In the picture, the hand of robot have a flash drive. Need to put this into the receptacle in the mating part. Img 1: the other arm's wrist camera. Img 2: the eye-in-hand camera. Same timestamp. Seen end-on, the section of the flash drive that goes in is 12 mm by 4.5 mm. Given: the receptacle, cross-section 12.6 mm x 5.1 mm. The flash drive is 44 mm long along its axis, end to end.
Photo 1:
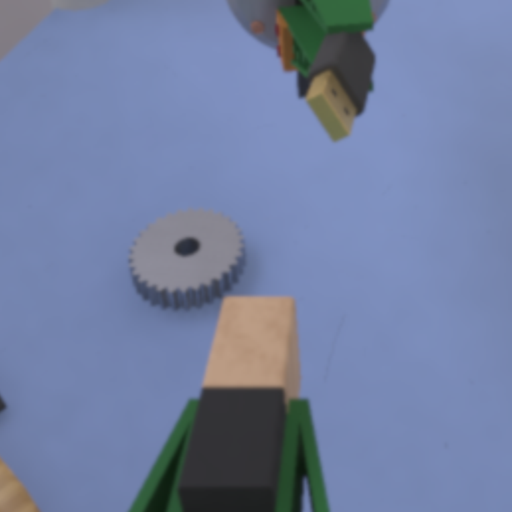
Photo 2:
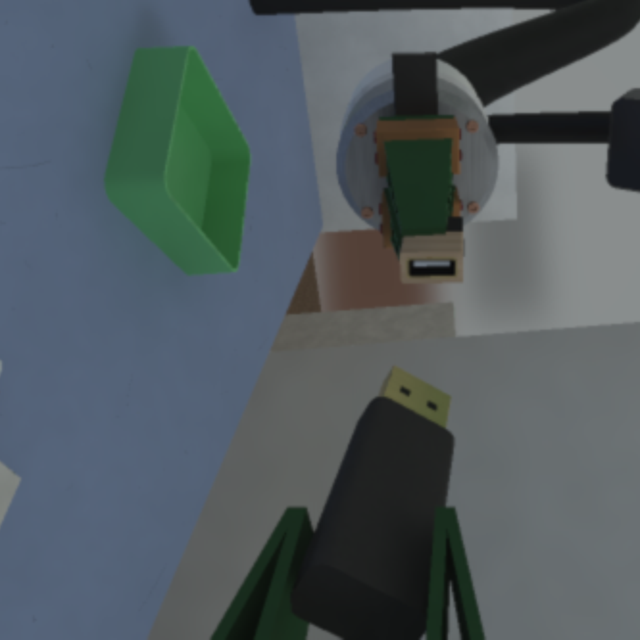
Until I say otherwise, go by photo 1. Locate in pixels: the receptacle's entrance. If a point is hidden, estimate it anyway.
[263, 341]
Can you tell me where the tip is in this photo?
[327, 118]
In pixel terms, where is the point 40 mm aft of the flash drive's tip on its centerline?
[350, 50]
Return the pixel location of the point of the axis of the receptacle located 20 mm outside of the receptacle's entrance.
[280, 239]
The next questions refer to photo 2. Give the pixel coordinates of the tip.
[417, 389]
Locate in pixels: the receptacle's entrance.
[431, 267]
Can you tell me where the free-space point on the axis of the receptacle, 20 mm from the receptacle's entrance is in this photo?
[427, 307]
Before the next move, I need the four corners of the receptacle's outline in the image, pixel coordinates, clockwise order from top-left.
[408, 259], [455, 259], [455, 275], [408, 276]
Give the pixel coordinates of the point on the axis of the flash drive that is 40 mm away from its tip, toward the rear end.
[366, 582]
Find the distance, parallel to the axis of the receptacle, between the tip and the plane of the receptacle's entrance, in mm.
57 mm
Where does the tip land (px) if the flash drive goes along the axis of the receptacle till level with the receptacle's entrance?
[432, 247]
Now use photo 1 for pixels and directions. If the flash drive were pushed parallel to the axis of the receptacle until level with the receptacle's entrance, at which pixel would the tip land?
[307, 339]
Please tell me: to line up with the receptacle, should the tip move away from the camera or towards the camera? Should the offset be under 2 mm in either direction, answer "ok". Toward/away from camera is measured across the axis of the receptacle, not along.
ok
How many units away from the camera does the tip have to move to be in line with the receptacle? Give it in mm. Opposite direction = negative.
1
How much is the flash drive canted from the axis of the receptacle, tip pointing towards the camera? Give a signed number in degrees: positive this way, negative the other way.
3
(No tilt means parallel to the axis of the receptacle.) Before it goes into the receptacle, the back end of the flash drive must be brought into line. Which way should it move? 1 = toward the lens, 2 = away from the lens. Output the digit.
1
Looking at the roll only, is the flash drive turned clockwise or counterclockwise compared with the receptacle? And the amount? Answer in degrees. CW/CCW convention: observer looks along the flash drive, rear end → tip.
clockwise, 31°
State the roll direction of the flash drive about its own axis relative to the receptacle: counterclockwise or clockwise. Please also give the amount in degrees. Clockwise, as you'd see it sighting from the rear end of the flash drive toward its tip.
clockwise, 31°
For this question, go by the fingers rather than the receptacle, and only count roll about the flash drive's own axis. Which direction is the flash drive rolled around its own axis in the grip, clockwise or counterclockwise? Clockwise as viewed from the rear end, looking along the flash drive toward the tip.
clockwise
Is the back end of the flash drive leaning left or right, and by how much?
Right, 7°
